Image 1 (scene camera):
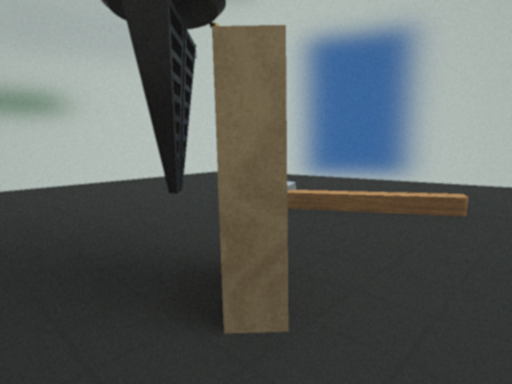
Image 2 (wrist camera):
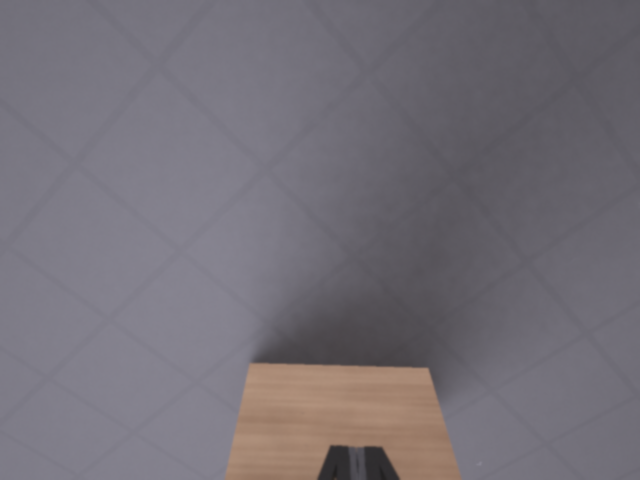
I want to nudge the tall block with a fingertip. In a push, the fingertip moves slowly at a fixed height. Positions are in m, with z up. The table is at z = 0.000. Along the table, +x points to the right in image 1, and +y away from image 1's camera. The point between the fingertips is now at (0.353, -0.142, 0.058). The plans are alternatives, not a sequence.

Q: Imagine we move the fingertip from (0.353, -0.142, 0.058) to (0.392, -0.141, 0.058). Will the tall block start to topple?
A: Yes

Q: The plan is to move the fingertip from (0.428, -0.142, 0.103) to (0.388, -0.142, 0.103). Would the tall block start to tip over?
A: Yes

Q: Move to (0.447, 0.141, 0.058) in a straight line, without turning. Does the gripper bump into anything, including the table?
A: Yes

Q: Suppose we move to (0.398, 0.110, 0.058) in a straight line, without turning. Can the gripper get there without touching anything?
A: Yes

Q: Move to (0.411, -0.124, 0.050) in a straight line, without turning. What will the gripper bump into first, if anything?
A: The tall block
